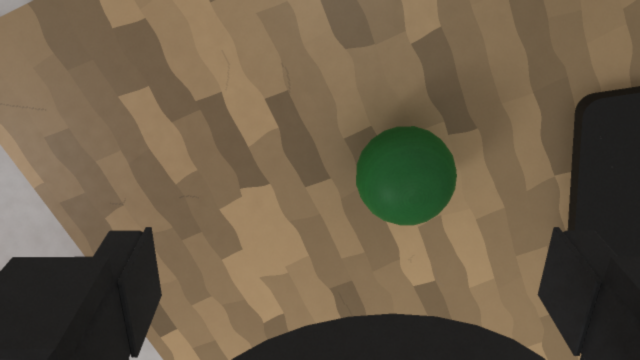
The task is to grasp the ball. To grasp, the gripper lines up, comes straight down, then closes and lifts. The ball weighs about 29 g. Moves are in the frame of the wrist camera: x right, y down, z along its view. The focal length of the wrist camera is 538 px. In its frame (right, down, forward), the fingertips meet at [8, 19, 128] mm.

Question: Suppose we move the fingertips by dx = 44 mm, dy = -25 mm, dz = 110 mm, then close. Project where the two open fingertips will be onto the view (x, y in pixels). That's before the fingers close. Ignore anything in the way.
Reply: [333, 167] and [540, 167]

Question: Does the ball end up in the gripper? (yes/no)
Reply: yes

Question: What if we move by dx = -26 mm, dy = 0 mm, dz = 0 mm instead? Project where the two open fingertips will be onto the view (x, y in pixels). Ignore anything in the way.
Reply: [48, 261] and [437, 261]

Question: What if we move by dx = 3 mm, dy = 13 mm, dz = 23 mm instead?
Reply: [193, 294] and [521, 293]
